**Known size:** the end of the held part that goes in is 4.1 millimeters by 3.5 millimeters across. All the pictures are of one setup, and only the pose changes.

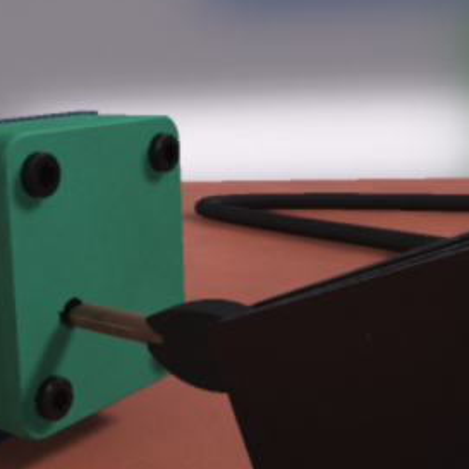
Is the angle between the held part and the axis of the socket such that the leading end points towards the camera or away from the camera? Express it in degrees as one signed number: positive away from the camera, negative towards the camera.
0
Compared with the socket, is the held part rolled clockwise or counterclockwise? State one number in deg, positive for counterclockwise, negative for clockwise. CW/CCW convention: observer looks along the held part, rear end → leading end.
0
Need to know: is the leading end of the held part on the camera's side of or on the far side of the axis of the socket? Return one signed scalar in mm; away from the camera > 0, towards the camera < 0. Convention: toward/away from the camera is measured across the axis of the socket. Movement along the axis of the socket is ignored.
0.0
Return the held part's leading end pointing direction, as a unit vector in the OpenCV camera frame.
[-0.75, -0.07, 0.65]

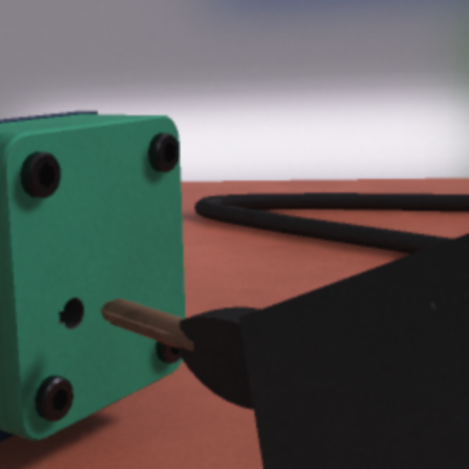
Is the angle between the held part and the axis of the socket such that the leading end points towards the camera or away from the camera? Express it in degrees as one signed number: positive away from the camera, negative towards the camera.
+3
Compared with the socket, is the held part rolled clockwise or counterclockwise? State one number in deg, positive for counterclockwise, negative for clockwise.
0
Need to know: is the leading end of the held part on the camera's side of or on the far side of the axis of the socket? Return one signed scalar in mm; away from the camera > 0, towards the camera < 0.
-1.2
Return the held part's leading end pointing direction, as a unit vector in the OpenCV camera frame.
[-0.70, -0.14, 0.70]

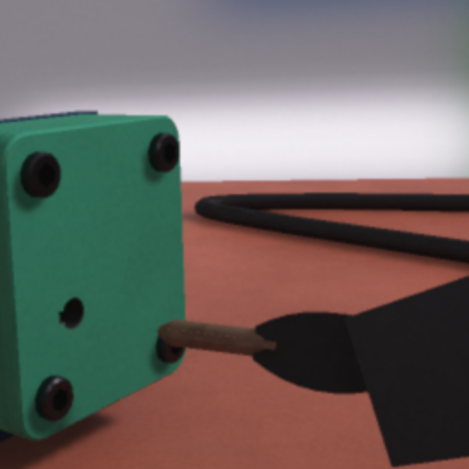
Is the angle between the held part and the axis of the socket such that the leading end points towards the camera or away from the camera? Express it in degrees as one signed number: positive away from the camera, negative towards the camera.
-11
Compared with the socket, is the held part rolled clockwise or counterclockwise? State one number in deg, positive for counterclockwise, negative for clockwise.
-17
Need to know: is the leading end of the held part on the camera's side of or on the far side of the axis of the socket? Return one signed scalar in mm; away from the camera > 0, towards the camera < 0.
+7.2
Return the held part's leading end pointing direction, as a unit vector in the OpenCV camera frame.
[-0.88, -0.03, 0.48]
